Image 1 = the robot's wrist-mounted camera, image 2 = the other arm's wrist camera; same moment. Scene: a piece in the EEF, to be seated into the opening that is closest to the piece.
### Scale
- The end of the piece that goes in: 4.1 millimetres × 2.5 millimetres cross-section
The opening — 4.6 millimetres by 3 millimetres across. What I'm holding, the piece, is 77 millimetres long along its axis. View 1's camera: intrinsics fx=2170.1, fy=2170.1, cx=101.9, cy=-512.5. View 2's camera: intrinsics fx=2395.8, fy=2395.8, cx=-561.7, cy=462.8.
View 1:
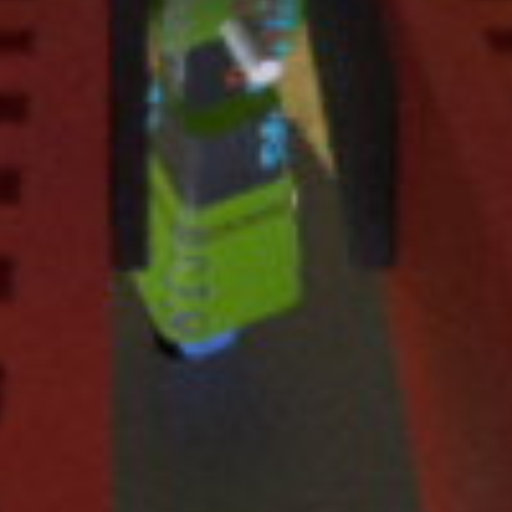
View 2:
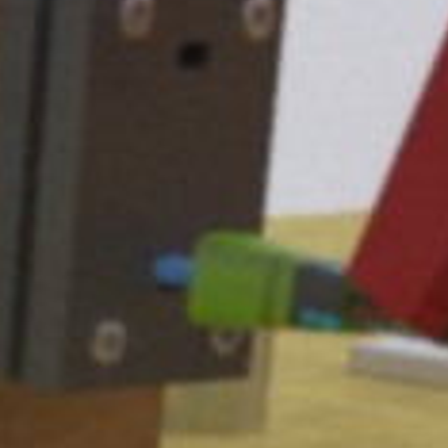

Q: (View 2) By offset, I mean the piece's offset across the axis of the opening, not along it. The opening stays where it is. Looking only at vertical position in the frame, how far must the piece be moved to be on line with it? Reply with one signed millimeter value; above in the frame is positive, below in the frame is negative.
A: -0.6 mm
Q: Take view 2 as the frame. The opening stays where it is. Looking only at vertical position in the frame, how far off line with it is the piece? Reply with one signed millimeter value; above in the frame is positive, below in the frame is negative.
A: +0.6 mm
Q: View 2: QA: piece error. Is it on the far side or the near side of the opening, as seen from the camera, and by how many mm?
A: Near side, 1.2 mm
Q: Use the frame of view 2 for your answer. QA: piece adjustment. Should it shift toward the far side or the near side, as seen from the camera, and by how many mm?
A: Far side, 1.2 mm
